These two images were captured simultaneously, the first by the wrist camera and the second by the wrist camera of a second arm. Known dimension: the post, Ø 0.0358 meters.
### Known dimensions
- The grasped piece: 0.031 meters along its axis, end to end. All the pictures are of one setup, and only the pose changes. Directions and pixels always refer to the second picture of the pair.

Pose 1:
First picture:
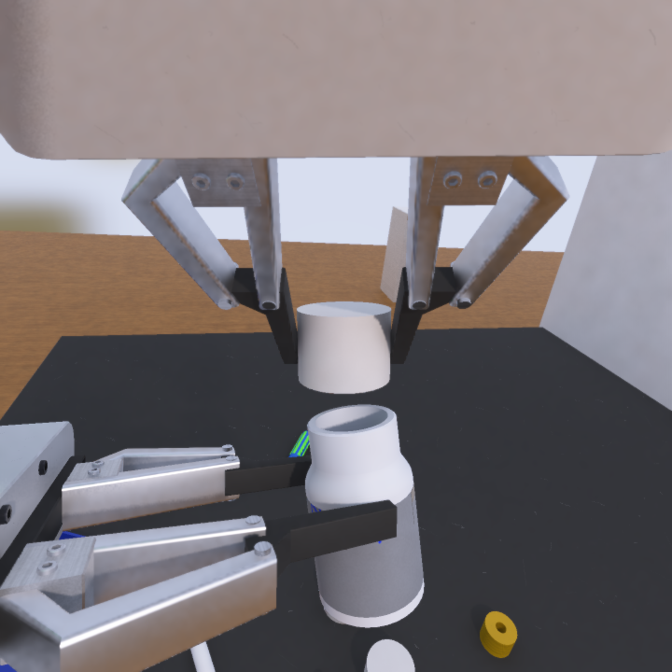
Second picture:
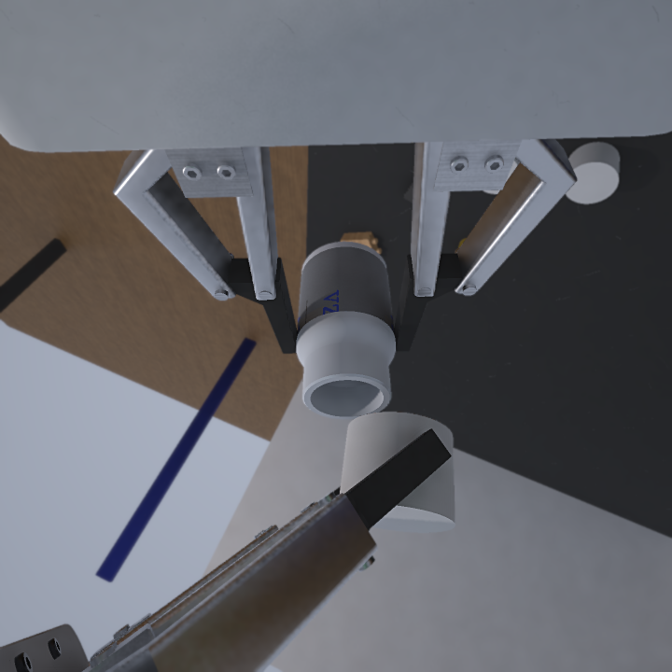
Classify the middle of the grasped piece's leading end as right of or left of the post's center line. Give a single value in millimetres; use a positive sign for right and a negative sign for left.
+20
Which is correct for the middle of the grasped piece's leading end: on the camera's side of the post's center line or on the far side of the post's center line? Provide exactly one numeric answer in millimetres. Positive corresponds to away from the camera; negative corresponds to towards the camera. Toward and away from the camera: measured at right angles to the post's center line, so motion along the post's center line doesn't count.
+8
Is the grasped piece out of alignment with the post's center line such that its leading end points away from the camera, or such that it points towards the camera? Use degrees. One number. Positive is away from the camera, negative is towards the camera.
-3
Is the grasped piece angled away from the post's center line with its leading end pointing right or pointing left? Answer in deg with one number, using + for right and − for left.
+8

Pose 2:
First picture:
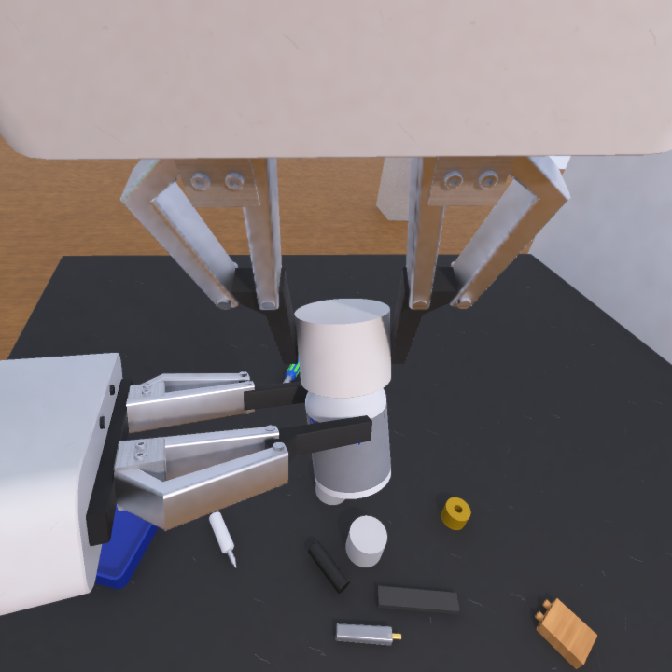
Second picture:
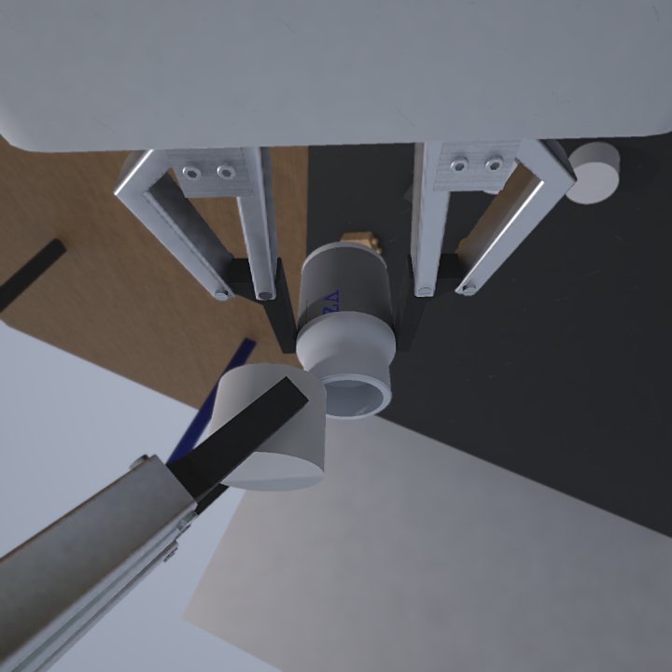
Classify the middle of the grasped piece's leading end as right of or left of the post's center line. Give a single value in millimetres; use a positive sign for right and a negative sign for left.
-29
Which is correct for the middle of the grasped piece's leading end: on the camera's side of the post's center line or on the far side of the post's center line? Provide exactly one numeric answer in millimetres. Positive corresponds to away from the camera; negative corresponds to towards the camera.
-6
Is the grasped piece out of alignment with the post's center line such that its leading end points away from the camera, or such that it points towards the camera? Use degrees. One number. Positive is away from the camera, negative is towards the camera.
-2
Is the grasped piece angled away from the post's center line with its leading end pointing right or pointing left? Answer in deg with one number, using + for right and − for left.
+1

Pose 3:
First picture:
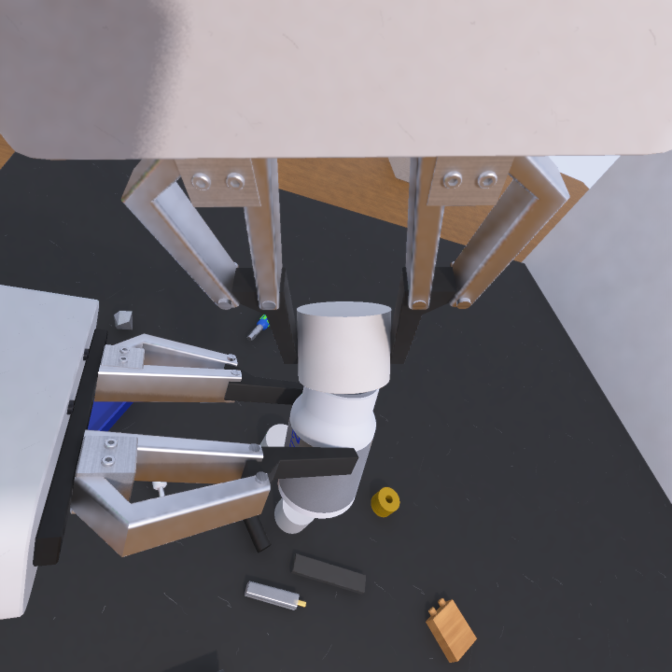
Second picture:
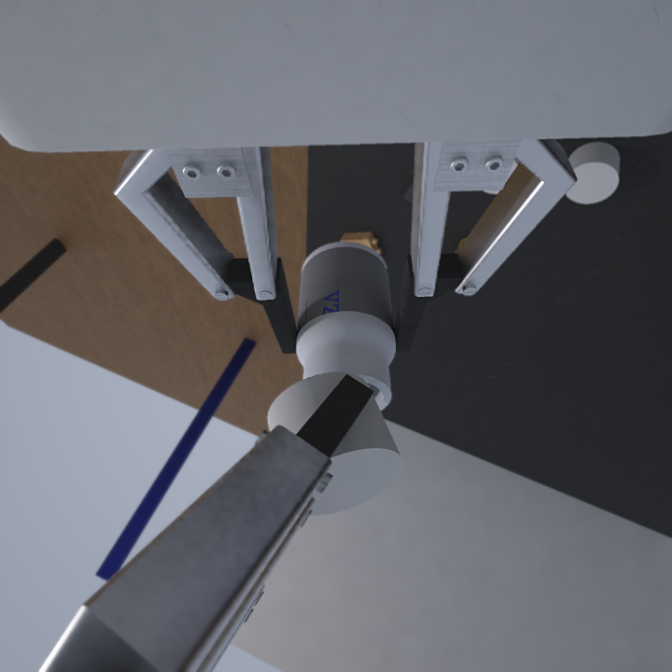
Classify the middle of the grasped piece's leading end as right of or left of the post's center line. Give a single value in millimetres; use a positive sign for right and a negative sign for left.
-10
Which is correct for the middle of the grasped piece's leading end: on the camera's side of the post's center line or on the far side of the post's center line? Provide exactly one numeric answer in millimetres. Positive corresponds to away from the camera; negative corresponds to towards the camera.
-5
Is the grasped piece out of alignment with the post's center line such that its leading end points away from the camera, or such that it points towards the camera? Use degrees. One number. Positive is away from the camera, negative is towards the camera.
+7
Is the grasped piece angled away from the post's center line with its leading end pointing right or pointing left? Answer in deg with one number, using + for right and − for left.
-17

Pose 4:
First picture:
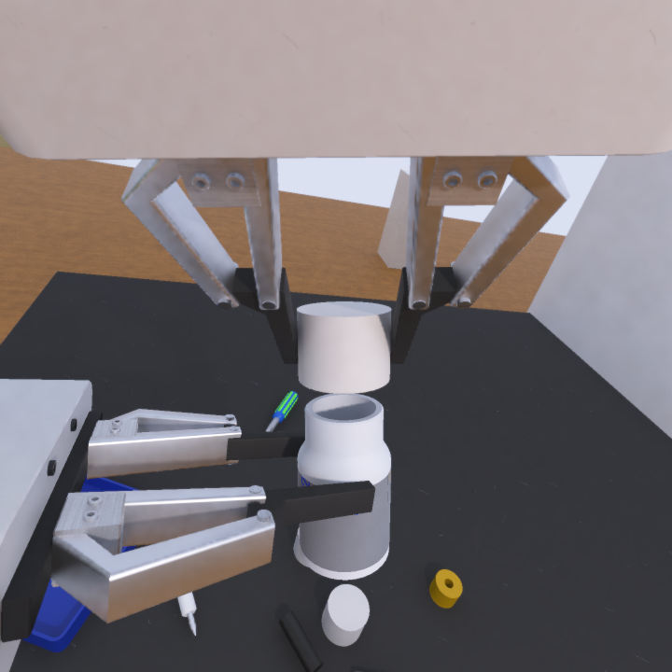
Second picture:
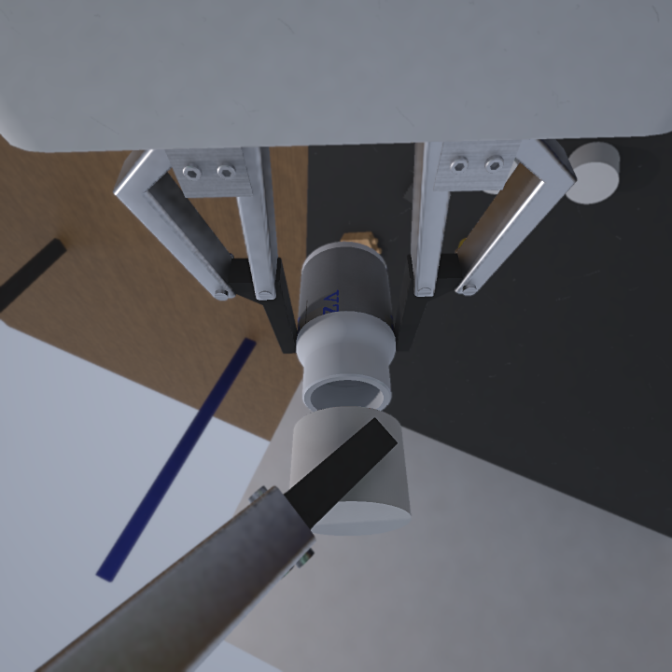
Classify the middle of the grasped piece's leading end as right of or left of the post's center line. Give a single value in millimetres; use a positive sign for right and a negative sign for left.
0
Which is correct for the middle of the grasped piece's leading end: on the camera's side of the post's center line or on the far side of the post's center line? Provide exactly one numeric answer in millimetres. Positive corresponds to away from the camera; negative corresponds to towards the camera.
0
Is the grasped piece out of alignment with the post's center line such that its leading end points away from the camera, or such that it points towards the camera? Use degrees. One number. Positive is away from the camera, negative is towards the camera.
0
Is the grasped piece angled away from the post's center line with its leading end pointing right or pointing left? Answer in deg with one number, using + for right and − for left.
0

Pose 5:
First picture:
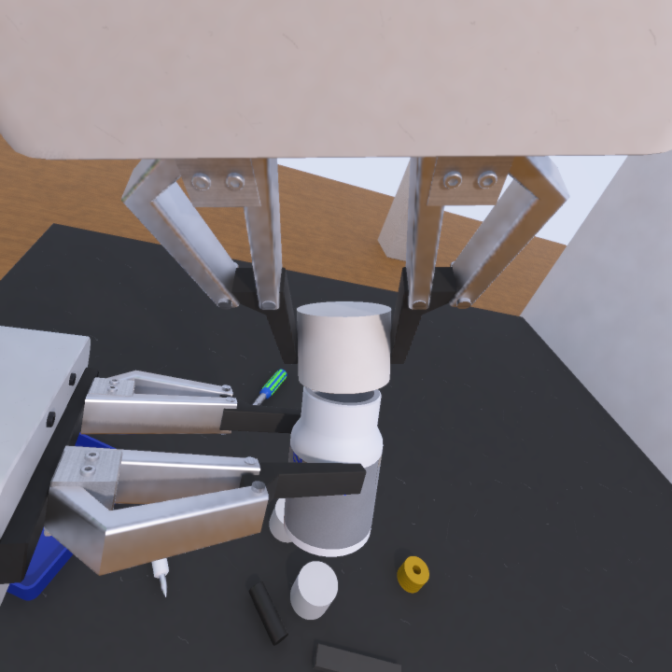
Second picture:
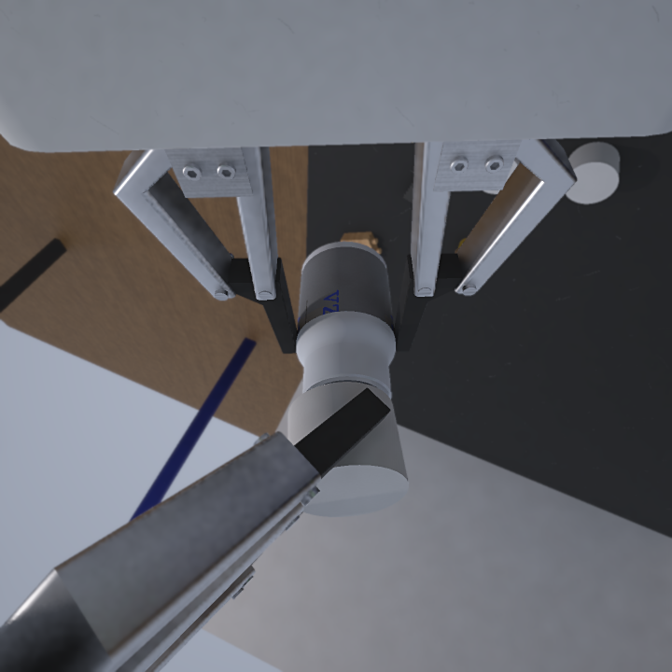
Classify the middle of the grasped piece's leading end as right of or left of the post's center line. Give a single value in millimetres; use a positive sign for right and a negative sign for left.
-2
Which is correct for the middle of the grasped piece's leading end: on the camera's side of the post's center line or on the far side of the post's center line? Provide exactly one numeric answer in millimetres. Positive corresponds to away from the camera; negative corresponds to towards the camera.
-1
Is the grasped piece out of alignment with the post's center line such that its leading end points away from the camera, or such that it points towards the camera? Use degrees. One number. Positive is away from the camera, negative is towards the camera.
+5
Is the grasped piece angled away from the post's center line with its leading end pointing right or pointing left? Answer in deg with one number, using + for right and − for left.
-4
